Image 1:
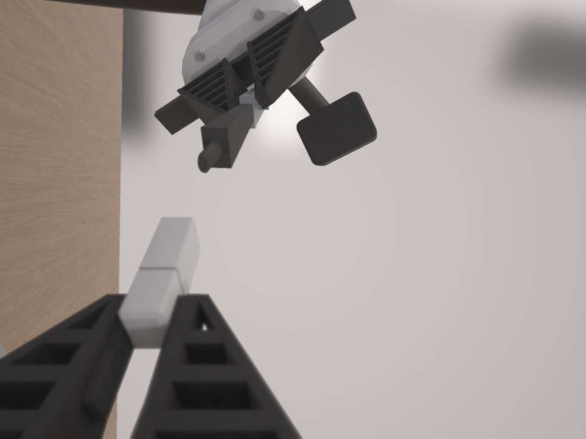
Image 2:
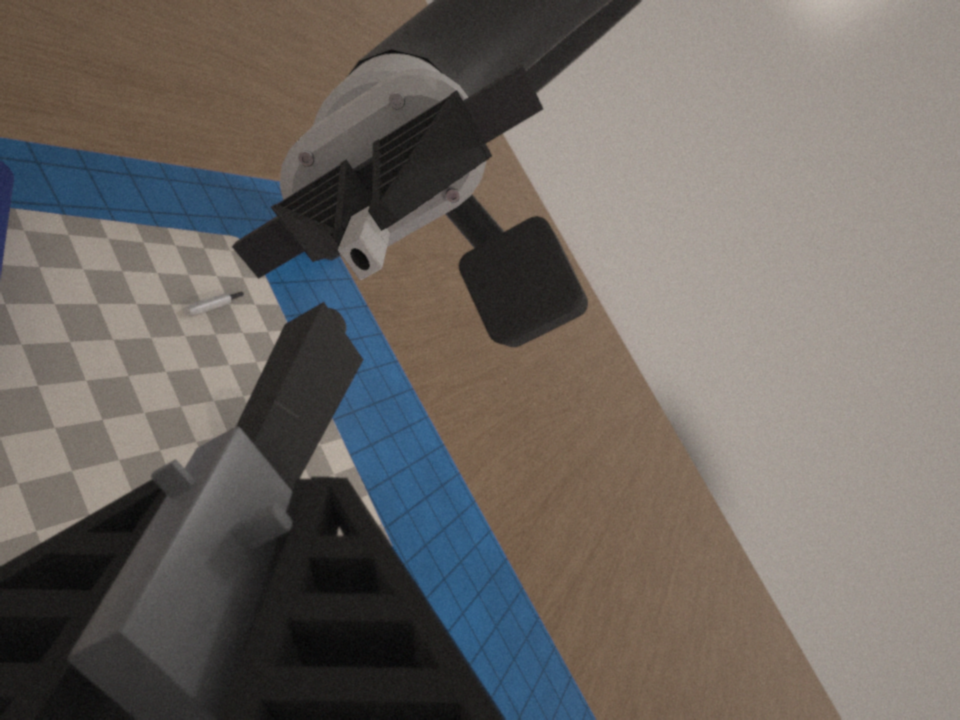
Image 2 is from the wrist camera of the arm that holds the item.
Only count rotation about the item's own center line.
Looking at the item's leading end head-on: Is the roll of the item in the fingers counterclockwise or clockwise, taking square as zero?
Clockwise

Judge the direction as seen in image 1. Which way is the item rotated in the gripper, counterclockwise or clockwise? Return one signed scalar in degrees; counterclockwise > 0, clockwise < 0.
-29.9

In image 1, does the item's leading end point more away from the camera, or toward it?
Toward

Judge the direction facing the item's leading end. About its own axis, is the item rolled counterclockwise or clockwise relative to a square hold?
Clockwise
